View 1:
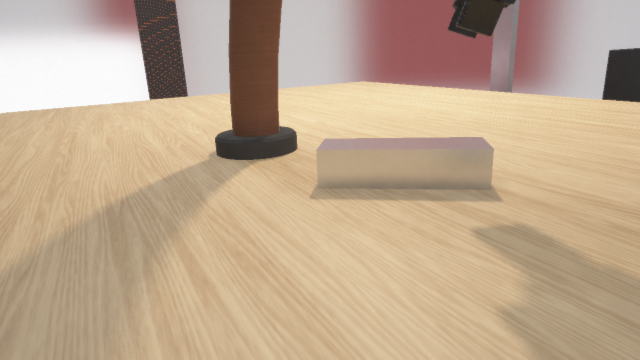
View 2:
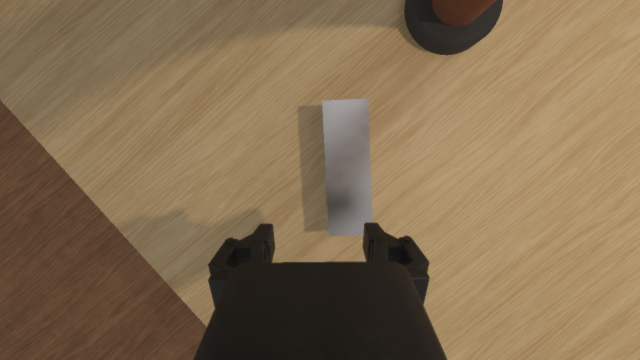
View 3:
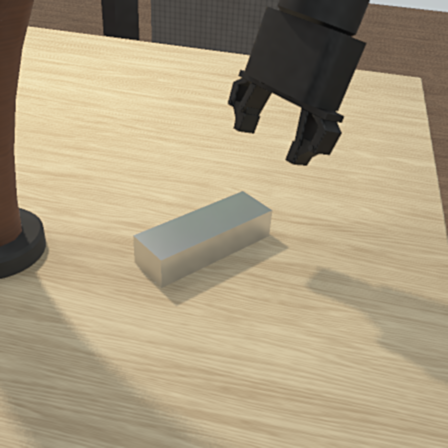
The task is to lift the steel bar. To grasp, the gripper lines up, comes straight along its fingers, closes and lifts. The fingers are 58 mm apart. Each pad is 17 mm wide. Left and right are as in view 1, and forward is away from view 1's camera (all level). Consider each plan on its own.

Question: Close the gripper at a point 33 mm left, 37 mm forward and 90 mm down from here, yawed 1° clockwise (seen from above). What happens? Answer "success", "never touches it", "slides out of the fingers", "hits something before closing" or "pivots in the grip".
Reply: success

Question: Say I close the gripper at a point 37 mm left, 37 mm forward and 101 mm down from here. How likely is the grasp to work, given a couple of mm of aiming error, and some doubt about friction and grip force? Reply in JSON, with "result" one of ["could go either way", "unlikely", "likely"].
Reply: {"result": "likely"}

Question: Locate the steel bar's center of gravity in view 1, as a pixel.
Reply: (401, 162)

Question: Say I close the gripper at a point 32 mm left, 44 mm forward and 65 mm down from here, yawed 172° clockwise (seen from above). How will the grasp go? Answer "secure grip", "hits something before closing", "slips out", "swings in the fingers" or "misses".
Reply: misses

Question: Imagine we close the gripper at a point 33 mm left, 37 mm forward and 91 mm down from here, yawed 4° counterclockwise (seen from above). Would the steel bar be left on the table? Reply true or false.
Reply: false

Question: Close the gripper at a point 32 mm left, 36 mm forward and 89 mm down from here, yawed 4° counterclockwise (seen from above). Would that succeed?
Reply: Yes.
